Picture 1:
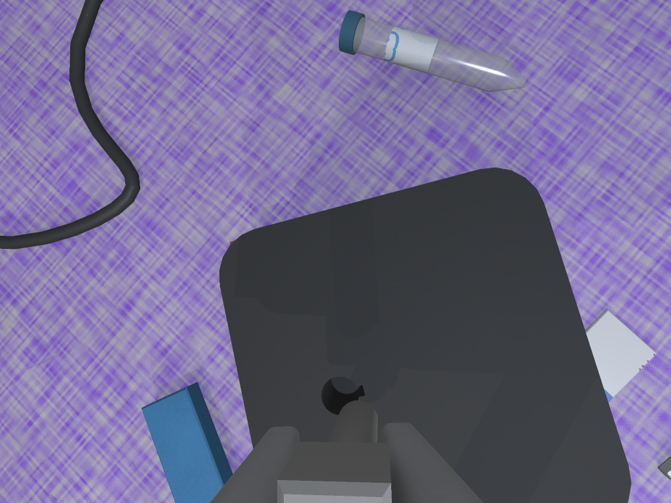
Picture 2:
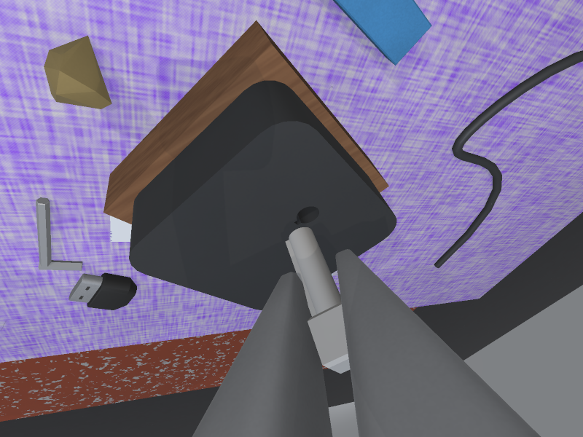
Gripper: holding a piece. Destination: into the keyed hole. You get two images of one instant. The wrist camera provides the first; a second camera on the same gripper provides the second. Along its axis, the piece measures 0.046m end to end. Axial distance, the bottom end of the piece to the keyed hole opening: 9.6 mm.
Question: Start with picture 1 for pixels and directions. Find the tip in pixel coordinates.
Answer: (358, 421)
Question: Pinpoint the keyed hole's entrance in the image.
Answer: (339, 395)
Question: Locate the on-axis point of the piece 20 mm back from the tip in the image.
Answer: (351, 456)
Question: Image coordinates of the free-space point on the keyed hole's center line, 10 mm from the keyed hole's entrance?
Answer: (335, 407)
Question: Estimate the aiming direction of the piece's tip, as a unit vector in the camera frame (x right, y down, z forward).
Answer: [0.12, 0.13, 0.98]
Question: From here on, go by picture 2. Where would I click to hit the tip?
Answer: (300, 235)
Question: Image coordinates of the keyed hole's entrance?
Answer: (308, 215)
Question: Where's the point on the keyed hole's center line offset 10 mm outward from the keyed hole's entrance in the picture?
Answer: (316, 234)
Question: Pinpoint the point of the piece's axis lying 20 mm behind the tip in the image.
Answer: (319, 282)
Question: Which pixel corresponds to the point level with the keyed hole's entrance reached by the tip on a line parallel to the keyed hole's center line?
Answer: (293, 216)
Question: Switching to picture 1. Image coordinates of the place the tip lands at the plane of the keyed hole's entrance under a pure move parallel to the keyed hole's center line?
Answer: (360, 408)
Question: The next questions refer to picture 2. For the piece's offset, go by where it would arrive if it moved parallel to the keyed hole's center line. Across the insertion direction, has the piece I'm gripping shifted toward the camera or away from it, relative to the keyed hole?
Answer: It has shifted toward the camera.
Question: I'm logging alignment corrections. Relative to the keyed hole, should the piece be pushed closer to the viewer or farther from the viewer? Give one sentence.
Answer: It should be pushed farther from the viewer.
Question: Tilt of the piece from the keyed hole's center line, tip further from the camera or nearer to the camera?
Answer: Nearer
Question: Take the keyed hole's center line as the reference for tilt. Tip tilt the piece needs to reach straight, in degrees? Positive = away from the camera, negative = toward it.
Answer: +2°
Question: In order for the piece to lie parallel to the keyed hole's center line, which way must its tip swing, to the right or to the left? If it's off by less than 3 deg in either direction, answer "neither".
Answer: neither
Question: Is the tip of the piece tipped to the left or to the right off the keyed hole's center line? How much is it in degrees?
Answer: Left, 1 deg
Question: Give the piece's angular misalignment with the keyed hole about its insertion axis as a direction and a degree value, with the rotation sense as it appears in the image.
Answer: clockwise 12 deg
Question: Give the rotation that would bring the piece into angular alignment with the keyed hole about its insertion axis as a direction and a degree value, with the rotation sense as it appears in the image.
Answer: anticlockwise 12 deg
